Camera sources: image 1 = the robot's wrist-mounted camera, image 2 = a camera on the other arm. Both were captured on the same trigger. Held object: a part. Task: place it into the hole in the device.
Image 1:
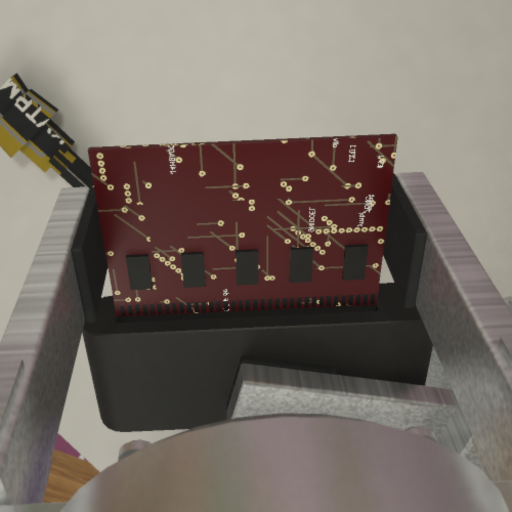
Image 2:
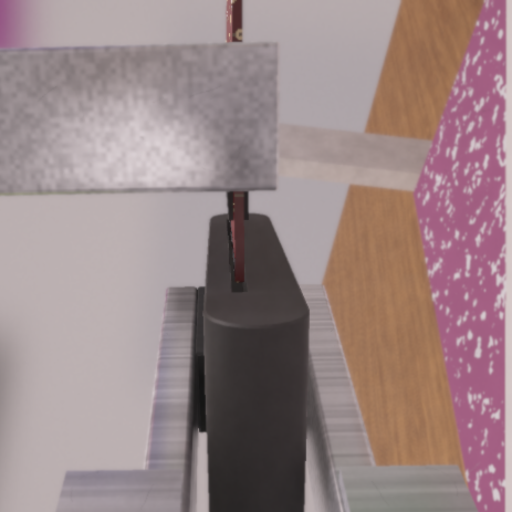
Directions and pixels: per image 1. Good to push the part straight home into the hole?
Yes. It's lined up and straight, so push it straight in.
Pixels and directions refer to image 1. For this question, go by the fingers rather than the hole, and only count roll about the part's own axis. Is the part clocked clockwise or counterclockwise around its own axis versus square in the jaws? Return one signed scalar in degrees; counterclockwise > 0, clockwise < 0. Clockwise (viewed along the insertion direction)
0.0
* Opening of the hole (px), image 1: [246, 313]
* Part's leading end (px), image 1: [246, 309]
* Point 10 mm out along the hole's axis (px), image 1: [246, 284]
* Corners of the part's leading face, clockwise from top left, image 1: [122, 312], [370, 301], [371, 305], [121, 316]
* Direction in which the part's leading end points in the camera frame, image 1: [0.03, 0.84, 0.54]
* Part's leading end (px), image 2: [234, 240]
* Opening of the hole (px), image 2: [234, 246]
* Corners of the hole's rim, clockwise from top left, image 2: [226, 219], [236, 218], [247, 291], [232, 291]
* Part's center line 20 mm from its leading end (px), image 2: [233, 148]
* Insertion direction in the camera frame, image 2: [0.02, 0.95, 0.31]
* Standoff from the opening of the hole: 1 mm
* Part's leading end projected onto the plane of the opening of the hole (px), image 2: [234, 246]
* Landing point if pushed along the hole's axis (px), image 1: [246, 313]
